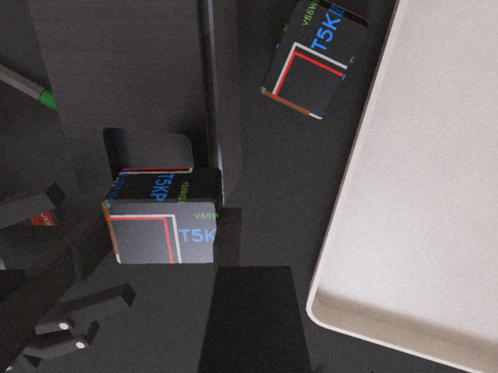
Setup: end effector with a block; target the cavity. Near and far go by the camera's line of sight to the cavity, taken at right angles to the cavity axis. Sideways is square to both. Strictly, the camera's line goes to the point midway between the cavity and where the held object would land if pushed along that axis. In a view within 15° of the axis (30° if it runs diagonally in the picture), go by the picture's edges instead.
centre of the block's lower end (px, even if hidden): [174, 198]
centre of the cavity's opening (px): [149, 163]
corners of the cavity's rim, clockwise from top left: [100, 126], [190, 135], [197, 199], [114, 188]
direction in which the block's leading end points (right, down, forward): [0.00, -0.52, 0.85]
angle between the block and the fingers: 17 deg
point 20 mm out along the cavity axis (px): [122, 189]
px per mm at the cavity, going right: 2.6
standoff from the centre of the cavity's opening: 14.6 mm
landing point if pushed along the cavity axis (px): [190, 178]
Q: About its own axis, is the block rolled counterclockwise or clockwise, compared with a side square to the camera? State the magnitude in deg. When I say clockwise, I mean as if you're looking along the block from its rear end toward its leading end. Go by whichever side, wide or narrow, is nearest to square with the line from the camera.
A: 20 deg counterclockwise
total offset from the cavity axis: 17.2 mm
